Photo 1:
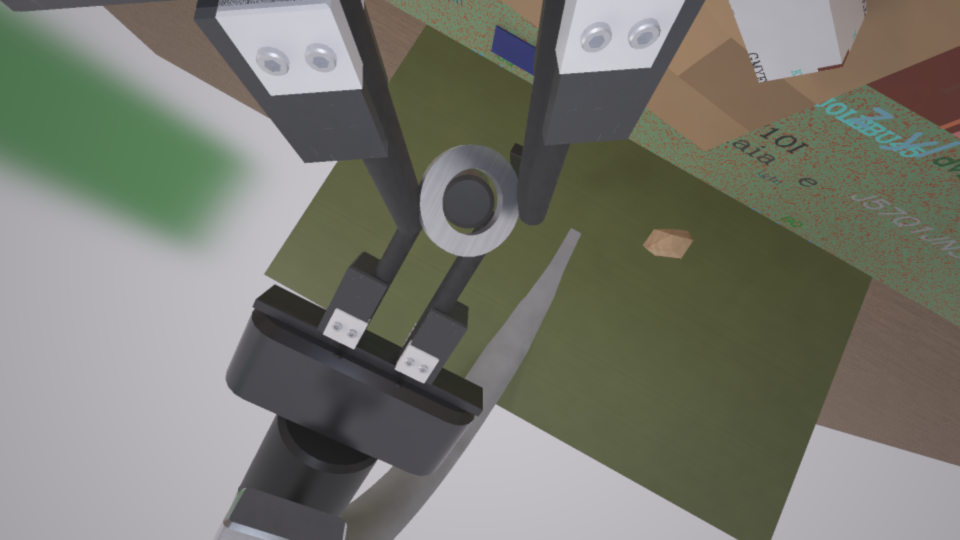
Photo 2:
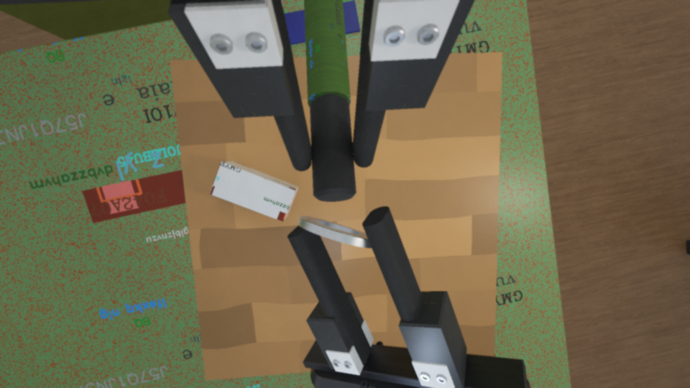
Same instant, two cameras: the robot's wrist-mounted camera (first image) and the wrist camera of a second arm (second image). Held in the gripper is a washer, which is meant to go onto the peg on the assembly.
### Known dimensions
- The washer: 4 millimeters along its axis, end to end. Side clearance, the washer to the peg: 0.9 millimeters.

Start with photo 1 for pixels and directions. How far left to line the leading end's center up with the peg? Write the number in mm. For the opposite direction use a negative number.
0.3

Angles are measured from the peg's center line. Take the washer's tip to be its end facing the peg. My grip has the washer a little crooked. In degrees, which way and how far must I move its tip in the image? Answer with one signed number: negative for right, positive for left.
-24.2°

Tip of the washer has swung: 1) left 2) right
1

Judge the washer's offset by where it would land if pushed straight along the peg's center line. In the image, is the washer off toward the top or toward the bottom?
Top
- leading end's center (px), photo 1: (468, 201)
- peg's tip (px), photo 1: (467, 202)
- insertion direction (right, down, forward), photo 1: [-0.02, -0.28, 0.96]
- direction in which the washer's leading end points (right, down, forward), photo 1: [-0.43, -0.24, 0.87]
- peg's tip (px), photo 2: (335, 197)
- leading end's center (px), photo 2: (338, 227)
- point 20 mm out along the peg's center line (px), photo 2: (337, 237)
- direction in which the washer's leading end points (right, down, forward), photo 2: [0.29, -0.96, 0.03]
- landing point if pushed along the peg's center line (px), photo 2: (337, 198)
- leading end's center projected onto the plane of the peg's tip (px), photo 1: (468, 196)

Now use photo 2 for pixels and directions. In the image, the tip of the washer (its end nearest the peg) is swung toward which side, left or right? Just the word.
right

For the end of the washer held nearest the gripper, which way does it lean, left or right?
left
